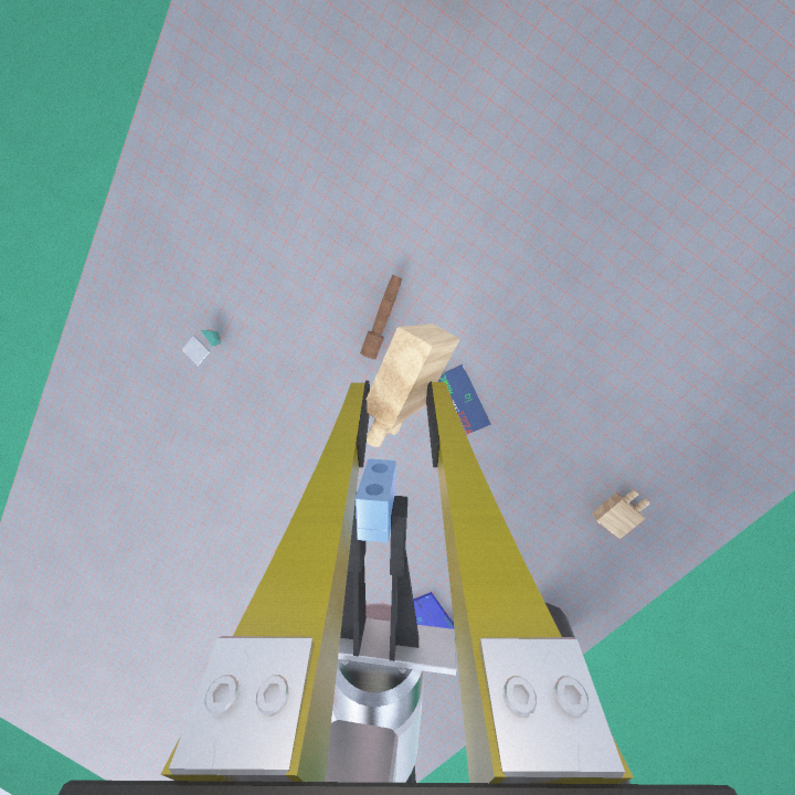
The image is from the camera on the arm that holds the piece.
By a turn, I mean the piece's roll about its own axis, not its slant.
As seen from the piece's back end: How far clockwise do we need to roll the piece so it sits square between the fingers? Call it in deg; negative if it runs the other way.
-28

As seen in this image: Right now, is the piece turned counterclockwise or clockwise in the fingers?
clockwise

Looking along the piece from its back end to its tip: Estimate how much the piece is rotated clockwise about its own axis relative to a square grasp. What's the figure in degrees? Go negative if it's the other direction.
28
